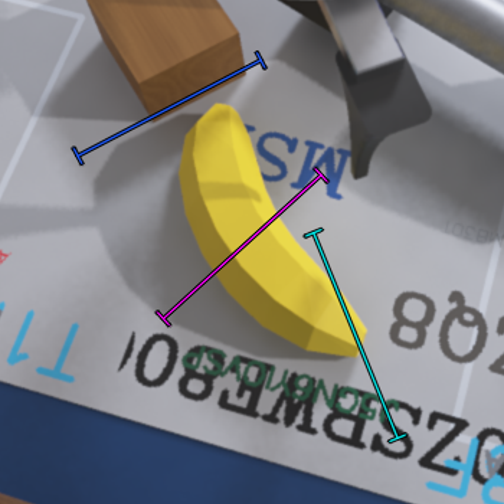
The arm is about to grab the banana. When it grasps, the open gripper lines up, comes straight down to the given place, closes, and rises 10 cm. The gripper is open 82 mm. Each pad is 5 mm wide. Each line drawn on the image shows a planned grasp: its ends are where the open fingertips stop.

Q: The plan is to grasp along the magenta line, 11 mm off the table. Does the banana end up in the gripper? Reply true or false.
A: true
